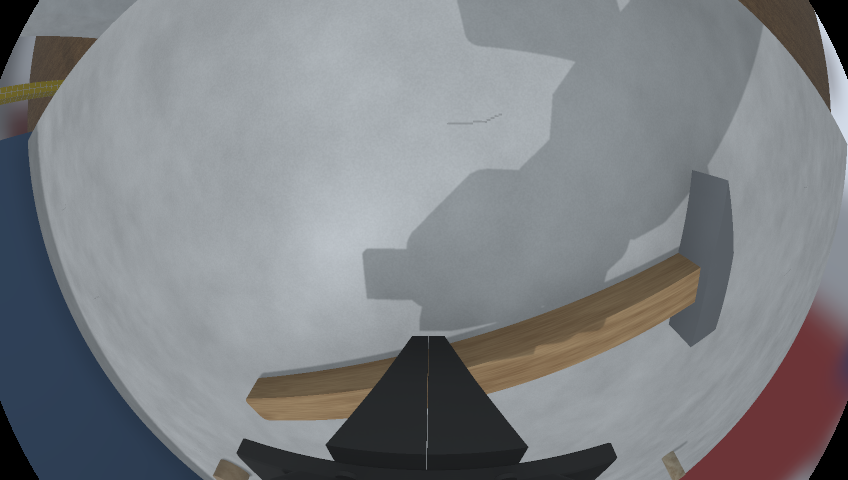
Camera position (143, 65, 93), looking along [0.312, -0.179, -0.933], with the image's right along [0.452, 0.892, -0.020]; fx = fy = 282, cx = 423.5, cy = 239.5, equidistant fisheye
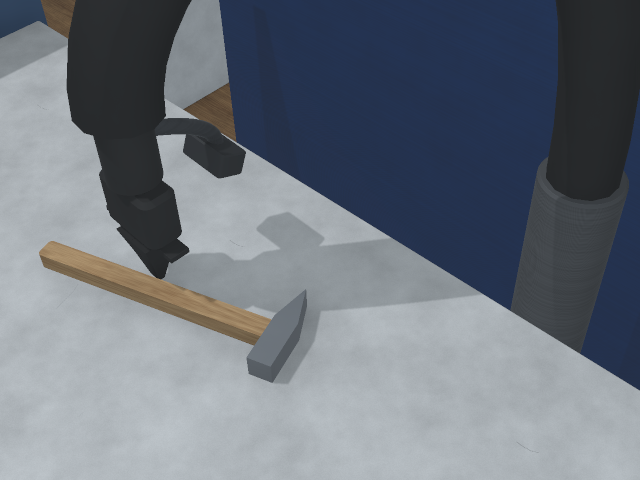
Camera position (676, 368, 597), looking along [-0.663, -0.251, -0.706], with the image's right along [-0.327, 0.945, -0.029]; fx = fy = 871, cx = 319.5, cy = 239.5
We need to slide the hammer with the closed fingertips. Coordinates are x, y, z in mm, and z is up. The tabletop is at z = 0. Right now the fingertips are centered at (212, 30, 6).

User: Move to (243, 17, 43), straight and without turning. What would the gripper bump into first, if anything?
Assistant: The hammer
